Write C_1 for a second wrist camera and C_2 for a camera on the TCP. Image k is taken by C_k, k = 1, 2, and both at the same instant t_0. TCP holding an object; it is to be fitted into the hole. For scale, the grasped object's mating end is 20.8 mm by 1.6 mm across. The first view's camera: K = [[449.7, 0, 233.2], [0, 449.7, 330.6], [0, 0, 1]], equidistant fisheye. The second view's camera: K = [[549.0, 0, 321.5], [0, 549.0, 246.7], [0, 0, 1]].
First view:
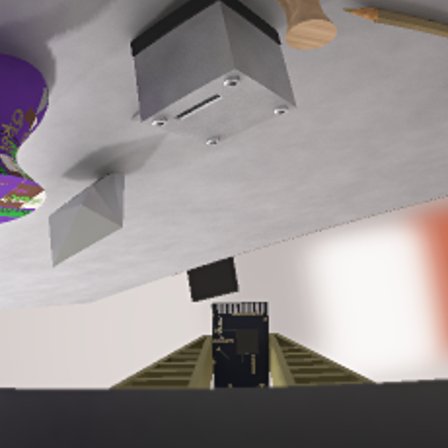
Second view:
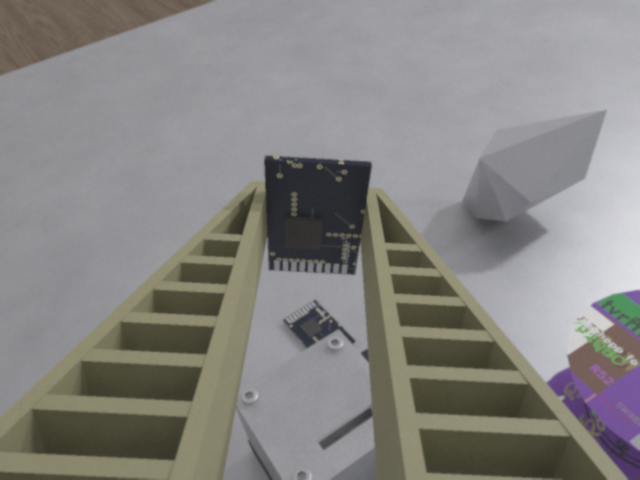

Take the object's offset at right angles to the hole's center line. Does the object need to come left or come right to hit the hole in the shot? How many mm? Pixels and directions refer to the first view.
Left, 3.0 mm
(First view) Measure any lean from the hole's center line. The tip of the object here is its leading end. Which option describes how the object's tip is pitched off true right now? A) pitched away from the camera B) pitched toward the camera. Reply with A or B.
A
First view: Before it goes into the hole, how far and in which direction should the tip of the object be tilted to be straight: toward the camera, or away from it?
4.4° toward the camera
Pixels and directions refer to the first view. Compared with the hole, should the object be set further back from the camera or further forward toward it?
Further back
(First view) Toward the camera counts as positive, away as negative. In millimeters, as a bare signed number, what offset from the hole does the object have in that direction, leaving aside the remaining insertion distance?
1.9
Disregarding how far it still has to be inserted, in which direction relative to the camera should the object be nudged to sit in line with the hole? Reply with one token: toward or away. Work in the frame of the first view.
away
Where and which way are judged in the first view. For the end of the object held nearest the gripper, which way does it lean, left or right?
left
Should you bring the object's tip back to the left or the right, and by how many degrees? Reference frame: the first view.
The left, 8.4°
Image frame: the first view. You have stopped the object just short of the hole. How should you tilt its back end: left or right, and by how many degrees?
Right, 8.4°
